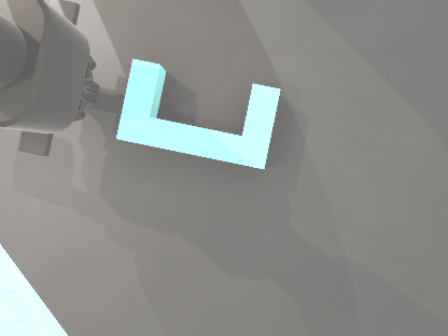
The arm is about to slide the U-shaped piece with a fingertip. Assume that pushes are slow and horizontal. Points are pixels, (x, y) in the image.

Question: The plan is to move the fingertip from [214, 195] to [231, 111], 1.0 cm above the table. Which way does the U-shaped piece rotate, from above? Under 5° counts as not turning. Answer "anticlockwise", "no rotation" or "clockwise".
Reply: anticlockwise
